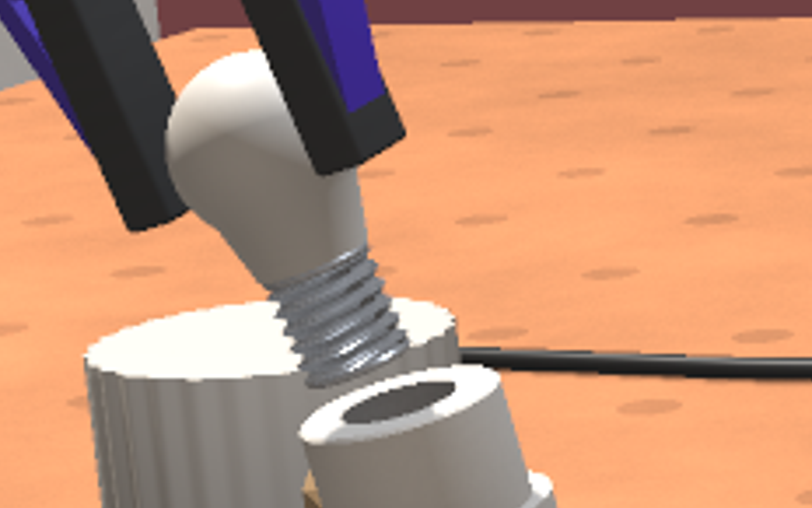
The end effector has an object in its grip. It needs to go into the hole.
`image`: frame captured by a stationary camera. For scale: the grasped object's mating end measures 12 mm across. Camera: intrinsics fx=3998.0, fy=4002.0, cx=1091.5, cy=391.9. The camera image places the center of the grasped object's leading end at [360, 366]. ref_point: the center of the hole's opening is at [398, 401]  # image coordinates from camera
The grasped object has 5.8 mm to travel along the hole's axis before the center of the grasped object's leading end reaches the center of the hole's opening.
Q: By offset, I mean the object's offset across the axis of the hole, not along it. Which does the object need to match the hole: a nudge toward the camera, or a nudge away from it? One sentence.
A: It needs a nudge away from the camera.
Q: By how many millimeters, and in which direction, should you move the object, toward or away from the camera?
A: 4.4 mm away from the camera
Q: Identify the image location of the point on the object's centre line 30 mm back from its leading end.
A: [241, 96]
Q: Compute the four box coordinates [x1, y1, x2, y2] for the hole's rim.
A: [340, 379, 457, 424]
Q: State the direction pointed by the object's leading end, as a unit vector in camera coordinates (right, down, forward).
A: [0.35, 0.90, 0.24]
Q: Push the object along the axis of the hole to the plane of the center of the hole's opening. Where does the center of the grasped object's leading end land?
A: [375, 419]
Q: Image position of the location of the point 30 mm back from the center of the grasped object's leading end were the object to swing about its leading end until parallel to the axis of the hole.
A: [275, 87]
